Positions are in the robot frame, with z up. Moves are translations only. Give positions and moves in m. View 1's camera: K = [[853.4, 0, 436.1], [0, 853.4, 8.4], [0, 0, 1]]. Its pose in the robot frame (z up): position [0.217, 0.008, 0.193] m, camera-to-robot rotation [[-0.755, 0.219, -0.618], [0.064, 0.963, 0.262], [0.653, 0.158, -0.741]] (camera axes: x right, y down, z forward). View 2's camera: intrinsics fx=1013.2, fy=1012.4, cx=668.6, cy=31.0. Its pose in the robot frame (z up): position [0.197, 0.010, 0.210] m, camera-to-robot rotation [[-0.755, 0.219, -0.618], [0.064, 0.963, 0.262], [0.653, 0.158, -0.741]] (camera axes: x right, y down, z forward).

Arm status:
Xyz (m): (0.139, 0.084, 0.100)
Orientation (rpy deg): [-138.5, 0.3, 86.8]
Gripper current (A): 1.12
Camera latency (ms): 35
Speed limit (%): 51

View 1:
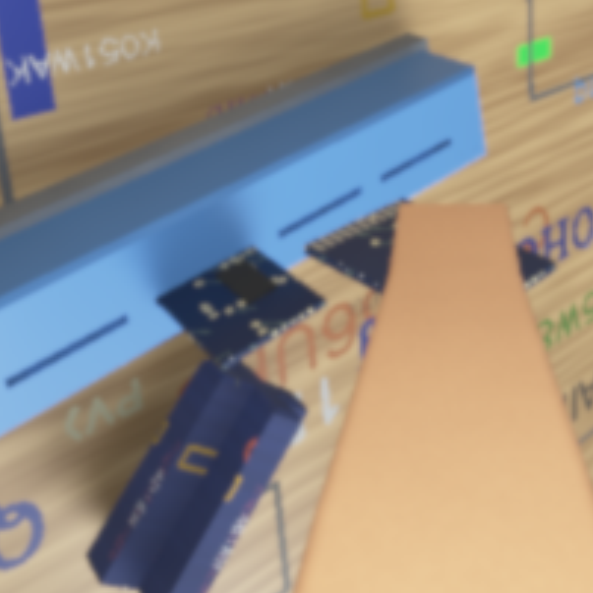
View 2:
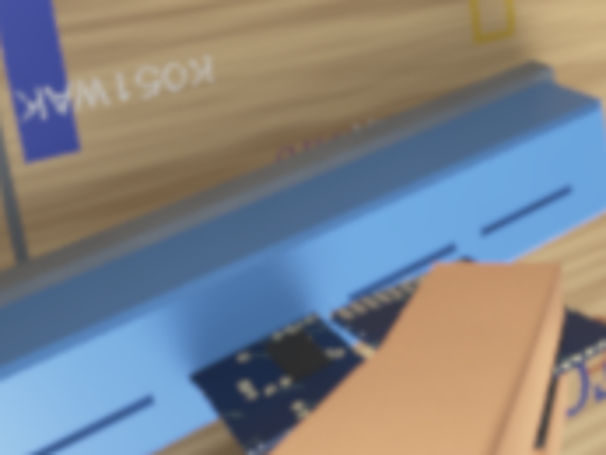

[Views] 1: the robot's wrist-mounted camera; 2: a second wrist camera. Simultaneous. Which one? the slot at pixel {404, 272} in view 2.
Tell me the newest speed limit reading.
51%
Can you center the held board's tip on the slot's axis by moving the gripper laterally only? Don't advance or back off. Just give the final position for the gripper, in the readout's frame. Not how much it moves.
(0.119, 0.106, 0.100)
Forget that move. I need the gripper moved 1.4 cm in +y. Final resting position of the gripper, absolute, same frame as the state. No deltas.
(0.139, 0.098, 0.100)
